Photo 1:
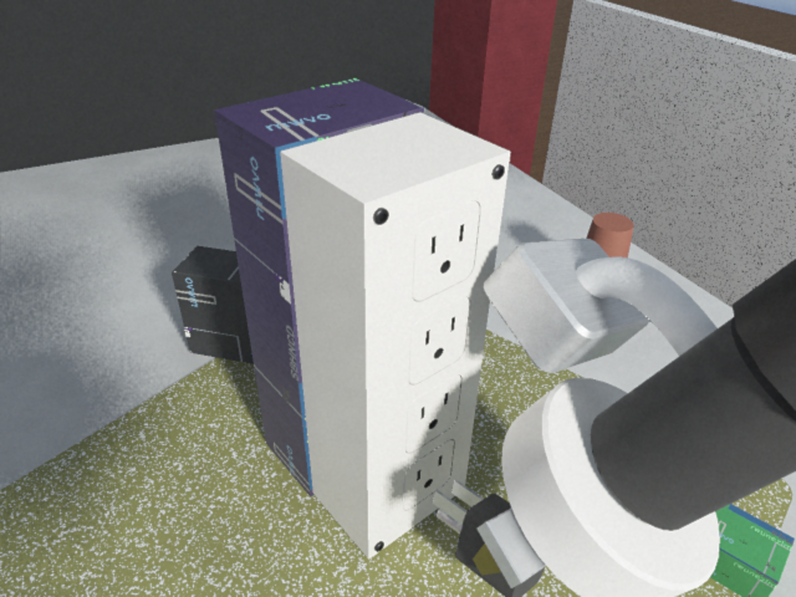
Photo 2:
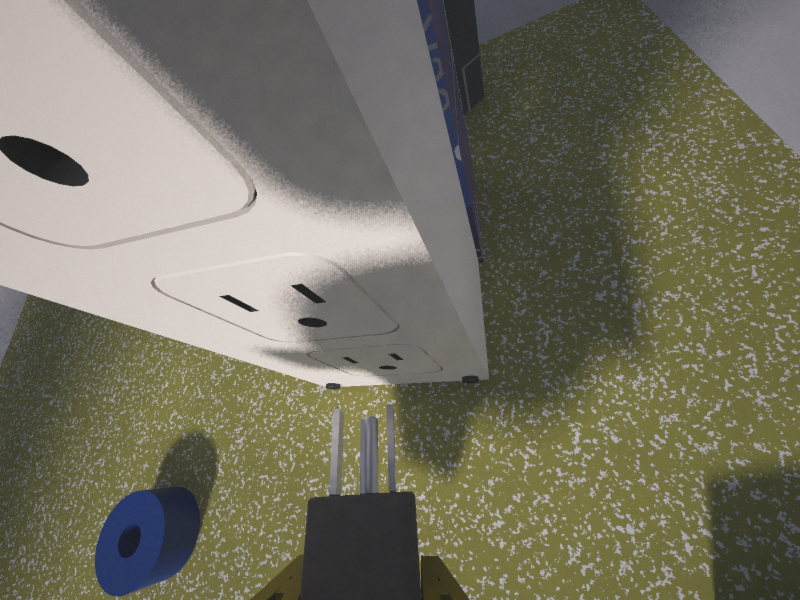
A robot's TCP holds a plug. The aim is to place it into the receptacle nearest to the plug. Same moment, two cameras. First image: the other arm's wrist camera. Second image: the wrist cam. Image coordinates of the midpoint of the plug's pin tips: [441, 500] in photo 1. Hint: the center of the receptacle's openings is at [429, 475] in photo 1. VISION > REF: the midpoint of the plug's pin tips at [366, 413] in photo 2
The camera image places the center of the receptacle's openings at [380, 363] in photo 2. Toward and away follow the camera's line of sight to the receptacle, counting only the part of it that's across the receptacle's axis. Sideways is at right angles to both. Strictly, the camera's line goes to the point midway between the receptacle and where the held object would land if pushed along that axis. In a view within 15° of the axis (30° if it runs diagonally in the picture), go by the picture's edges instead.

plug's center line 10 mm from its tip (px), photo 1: [459, 513]
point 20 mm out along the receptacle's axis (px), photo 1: [460, 505]
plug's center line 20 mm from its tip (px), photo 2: [366, 502]
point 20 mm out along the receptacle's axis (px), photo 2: [377, 443]
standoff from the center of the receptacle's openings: 12.7 mm
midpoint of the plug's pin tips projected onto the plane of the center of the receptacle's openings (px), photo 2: [369, 365]
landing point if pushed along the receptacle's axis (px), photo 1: [422, 481]
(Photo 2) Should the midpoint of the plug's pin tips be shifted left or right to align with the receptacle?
right
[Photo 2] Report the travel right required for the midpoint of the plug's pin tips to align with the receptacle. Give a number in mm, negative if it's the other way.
2.9
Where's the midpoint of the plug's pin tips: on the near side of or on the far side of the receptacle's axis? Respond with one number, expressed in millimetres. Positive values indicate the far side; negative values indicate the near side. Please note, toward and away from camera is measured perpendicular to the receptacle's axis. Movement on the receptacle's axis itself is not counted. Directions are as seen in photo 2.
2.8
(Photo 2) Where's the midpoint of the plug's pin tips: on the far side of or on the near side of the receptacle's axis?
far side
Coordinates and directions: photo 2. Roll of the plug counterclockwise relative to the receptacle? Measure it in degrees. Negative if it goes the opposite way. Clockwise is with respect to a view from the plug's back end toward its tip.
-17
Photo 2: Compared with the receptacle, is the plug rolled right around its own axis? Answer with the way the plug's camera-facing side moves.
yes
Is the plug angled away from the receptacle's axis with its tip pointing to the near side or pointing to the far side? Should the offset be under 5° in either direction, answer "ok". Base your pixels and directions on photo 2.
far side
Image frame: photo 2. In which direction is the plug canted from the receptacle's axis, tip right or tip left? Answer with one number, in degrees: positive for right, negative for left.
-3
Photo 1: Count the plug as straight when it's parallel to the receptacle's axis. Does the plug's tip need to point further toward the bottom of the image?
No
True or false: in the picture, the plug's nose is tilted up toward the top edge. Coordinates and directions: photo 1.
False
